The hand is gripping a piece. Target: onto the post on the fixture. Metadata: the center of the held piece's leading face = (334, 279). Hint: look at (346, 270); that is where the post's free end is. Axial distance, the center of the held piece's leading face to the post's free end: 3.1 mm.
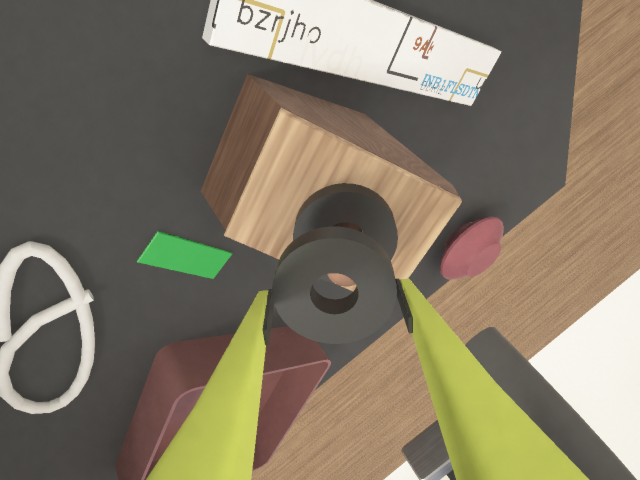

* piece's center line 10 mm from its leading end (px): (334, 294)
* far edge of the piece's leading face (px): (335, 328)
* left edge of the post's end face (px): (326, 270)
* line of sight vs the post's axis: 32°
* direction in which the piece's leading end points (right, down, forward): [0.04, -0.44, 0.90]
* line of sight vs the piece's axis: 31°
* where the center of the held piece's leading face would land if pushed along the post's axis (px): (334, 275)
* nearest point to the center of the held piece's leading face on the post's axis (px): (346, 274)
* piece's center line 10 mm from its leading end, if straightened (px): (334, 294)
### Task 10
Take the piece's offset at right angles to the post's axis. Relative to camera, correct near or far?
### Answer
Near
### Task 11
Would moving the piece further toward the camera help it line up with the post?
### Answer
Yes
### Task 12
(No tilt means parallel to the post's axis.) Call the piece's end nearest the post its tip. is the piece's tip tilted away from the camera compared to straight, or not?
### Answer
yes
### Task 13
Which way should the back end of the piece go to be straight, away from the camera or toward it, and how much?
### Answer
Away from the camera, 2 degrees.
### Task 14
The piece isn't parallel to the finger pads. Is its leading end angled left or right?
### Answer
right
